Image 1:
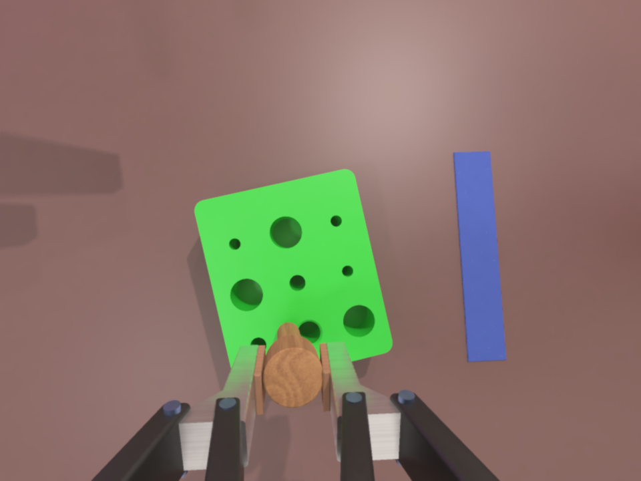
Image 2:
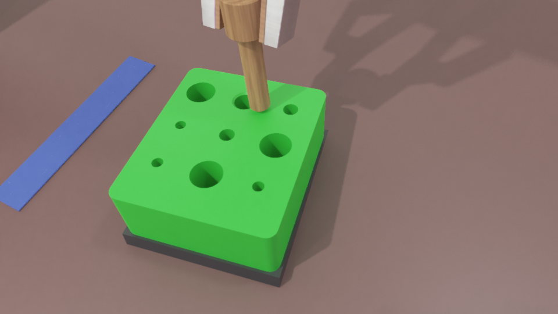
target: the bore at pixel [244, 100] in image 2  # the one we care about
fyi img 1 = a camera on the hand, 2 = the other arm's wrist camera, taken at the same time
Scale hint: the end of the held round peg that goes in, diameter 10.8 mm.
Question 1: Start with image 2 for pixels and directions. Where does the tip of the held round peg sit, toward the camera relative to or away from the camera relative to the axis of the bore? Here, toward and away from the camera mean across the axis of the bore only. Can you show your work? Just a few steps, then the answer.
Image 2: tip at (259, 104), bore at (244, 100)
Image 1: tip at (288, 333), bore at (309, 333)
Let g be the gap along the axis, d the offset away from image 2's camera, and s the offset to the right in image 2
s ≈ 7.7 mm
In image 2 it looks -2.9 mm out along the axis: 0.73 g + 0.68 d - 0.02 s = -2.9
In image 1 it looks -1.2 mm out along the axis: 0.23 g + 0.84 d + 0.5 s = -1.2
Solving: g = 2.5 mm, d = -6.7 mm
Final answer: toward

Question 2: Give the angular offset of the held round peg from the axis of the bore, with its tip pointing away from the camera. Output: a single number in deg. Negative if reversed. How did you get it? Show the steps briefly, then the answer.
If it were straight, the held round peg would be seen about 46° from end-on
It's seen about 48° from end-on
Its tail end leans 48 - 46 = 2° away from the camera, so its tip points toward the camera
Final answer: -2
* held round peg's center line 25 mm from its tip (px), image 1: (289, 347)
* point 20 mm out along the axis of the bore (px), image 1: (310, 343)
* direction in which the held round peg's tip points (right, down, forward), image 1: [-0.11, 0.00, 0.99]
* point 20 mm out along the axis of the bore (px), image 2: (240, 71)
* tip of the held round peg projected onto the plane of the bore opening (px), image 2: (260, 107)
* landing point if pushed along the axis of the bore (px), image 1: (288, 332)
